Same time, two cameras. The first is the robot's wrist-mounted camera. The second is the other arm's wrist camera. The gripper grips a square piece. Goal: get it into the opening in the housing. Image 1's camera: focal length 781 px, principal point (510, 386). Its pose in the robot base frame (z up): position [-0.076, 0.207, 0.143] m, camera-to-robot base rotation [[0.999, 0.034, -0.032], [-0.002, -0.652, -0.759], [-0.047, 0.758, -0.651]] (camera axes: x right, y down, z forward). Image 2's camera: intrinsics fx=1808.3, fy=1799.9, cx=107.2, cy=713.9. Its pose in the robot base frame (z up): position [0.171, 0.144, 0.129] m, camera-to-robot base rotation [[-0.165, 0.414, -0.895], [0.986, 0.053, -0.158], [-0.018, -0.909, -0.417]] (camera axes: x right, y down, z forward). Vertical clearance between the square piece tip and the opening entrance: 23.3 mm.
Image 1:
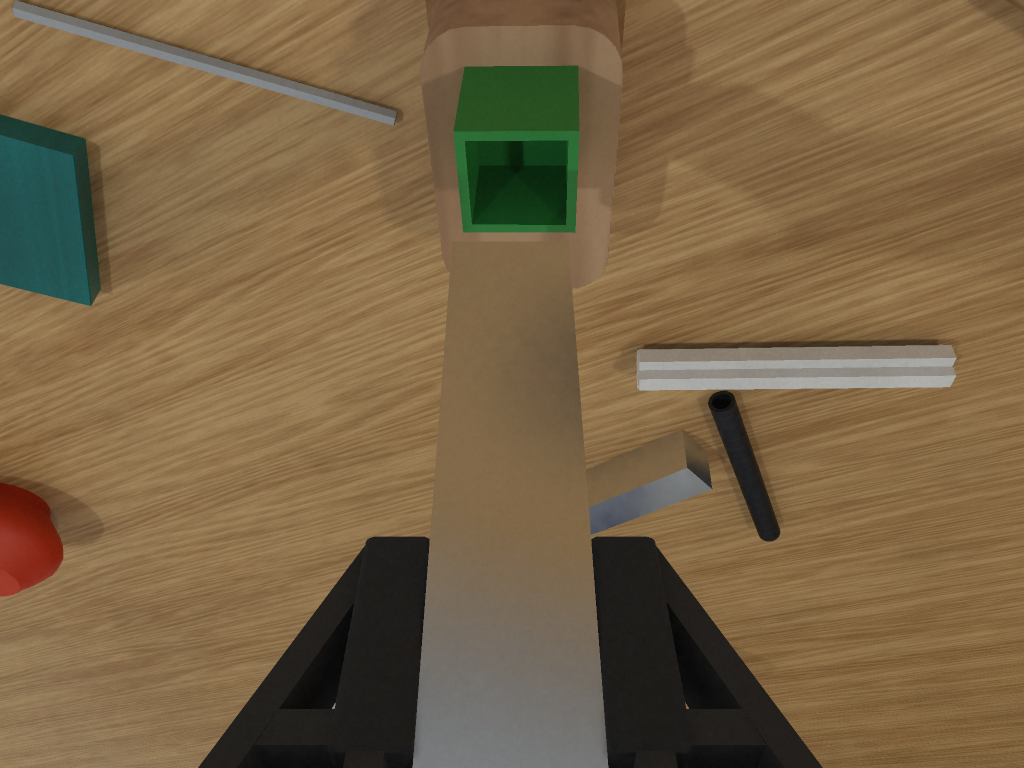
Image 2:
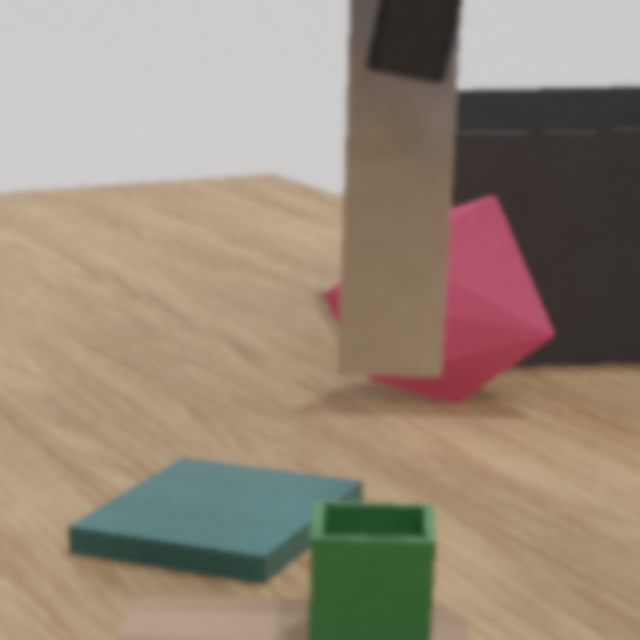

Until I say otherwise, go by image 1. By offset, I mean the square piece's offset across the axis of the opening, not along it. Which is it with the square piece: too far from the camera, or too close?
Too close to the camera, 1.3 mm.

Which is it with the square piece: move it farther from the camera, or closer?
Move it farther from the camera, 1.3 mm.

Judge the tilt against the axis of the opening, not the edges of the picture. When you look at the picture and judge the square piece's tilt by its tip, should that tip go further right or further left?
The tip should go further right.

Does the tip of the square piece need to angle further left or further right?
Further right

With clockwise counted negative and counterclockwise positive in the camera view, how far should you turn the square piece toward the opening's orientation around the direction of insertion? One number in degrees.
+2°

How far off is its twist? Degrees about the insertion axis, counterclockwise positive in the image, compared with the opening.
-2

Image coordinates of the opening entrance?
(517, 184)

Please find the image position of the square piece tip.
(510, 284)

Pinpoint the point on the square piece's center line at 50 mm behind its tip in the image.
(510, 685)

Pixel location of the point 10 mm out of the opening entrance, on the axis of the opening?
(514, 227)

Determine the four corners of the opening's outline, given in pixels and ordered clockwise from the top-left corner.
(464, 140), (568, 140), (566, 224), (471, 224)

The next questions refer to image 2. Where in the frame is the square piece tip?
(390, 361)

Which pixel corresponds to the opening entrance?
(373, 520)

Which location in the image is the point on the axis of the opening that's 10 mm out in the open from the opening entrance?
(376, 453)

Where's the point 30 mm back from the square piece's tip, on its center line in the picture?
(400, 137)

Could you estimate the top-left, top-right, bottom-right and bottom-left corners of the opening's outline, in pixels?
(324, 503), (423, 506), (426, 538), (321, 535)

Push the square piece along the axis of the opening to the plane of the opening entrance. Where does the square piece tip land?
(383, 520)

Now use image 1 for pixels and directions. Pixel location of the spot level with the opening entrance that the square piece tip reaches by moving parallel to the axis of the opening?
(517, 177)
